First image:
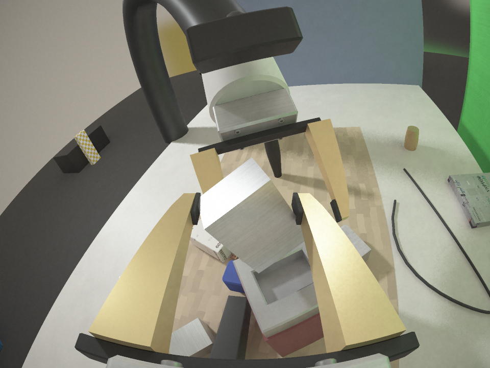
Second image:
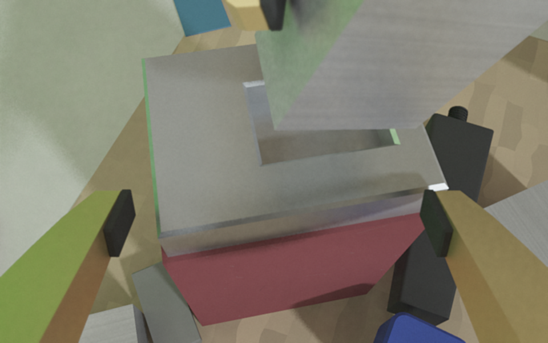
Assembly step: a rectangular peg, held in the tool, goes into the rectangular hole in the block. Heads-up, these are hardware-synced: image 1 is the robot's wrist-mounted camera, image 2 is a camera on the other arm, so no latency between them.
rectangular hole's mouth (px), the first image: (285, 275)
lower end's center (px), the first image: (275, 241)
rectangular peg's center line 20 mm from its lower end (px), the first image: (258, 222)
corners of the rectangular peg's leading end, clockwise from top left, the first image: (245, 245), (290, 212), (310, 236), (258, 273)
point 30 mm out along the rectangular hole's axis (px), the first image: (279, 250)
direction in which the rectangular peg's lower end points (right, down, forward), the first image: [0.52, 0.64, 0.56]
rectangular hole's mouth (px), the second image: (318, 112)
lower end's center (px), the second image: (336, 82)
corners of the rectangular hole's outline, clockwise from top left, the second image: (246, 85), (369, 67), (395, 141), (262, 163)
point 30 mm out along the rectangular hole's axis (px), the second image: (334, 33)
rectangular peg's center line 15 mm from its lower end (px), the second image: (371, 37)
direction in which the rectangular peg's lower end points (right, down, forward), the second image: [-0.32, 0.40, 0.86]
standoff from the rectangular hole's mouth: 25.1 mm
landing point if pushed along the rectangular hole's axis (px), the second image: (322, 142)
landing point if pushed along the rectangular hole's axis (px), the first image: (281, 263)
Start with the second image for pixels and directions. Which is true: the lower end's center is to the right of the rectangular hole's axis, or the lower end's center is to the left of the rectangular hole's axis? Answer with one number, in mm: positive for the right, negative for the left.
2.7
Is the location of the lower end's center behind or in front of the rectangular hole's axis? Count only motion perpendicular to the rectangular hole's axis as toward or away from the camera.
in front
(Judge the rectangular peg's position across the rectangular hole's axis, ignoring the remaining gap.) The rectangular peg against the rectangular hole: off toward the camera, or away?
toward the camera
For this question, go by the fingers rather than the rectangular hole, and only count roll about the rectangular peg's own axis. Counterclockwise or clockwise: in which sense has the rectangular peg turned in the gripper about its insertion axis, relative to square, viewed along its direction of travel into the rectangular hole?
Counterclockwise
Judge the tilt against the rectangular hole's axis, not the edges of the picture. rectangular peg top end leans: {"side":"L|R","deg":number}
{"side":"R","deg":17}
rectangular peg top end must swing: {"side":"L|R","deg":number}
{"side":"L","deg":17}
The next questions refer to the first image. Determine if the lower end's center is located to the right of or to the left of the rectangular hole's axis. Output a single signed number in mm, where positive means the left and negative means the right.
0.9
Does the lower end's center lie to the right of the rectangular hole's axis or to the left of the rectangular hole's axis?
left
